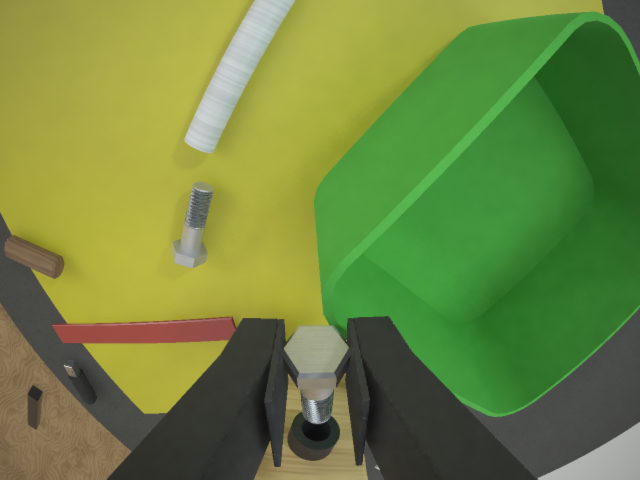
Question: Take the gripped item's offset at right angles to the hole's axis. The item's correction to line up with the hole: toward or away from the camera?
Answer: Away
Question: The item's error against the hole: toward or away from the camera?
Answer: Toward
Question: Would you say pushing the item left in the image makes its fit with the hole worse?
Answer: Yes
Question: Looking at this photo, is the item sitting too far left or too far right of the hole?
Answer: It's sitting too far left.
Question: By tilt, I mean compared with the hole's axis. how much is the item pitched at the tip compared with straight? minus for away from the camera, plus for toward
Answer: -14°
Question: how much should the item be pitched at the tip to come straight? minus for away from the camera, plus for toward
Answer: +14°
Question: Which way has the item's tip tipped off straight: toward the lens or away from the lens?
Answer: Away from the lens, by 14°.
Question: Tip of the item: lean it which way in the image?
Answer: Left
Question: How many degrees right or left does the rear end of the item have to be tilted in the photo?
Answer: 9° right.
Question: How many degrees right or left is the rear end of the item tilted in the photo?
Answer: 9° left.
